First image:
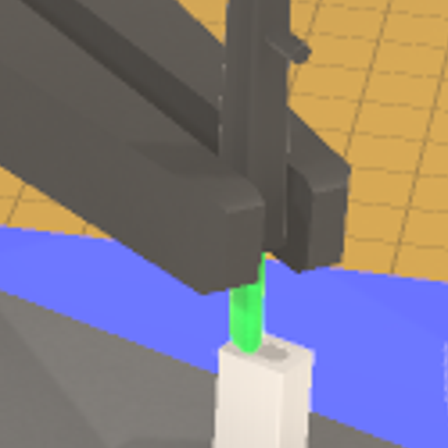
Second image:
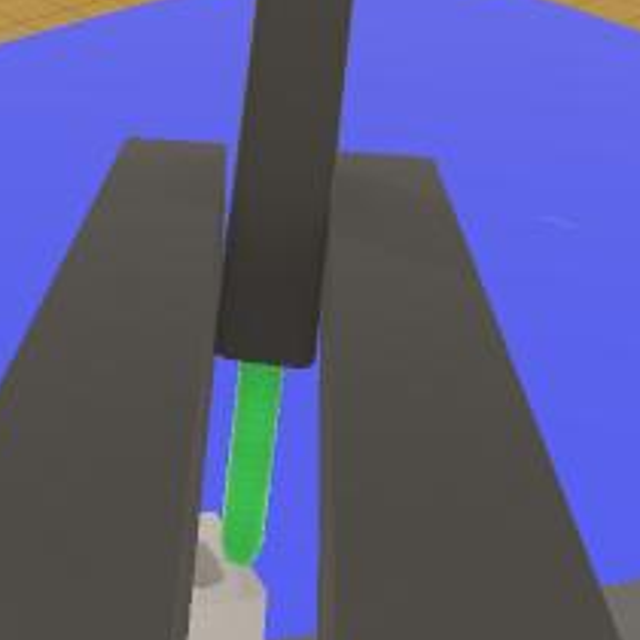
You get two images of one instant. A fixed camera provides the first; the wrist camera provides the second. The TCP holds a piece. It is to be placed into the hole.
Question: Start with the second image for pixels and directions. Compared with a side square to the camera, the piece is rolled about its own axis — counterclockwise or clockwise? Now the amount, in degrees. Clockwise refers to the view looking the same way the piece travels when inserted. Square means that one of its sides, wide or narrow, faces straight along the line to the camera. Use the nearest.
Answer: counterclockwise, 2°

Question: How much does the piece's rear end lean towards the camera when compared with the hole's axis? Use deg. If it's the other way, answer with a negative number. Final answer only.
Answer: -1

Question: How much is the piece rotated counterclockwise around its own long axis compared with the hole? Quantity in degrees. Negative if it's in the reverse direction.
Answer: -24

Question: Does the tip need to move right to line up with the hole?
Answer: no

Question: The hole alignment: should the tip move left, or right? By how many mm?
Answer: left, 2.4 mm

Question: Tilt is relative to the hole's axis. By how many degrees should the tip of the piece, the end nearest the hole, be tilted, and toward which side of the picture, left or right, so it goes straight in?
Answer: 2° to the right

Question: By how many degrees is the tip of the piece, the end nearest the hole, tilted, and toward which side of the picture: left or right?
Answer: 2° to the left

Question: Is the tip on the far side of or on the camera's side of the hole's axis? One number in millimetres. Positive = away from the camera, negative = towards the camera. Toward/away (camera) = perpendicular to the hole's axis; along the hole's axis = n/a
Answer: -0.1

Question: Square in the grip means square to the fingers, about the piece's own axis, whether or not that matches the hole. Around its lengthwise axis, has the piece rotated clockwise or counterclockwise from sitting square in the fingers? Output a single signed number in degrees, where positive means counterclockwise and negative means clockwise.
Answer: 0

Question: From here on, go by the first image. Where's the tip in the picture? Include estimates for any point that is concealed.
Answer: (245, 345)

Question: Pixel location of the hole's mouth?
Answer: (266, 350)

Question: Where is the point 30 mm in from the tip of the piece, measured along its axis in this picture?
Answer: (256, 64)

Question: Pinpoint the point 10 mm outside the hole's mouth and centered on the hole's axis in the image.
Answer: (272, 258)

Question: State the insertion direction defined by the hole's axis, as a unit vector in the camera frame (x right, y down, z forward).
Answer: [-0.03, 0.85, 0.53]

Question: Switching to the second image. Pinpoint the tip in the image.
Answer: (240, 547)

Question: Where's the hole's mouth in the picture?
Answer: (191, 559)

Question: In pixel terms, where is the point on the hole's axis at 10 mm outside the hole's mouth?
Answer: (203, 384)

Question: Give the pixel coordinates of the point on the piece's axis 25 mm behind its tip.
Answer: (294, 83)

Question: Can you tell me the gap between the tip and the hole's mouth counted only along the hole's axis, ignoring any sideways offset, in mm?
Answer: 1.1 mm

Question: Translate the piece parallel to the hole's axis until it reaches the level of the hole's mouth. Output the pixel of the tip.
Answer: (238, 566)

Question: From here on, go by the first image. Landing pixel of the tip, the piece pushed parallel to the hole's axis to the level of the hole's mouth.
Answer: (244, 355)

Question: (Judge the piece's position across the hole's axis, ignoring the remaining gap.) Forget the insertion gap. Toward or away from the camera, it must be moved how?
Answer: Away from the camera

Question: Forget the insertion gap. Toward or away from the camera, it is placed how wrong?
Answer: Too much toward the camera

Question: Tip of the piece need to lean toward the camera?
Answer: Yes
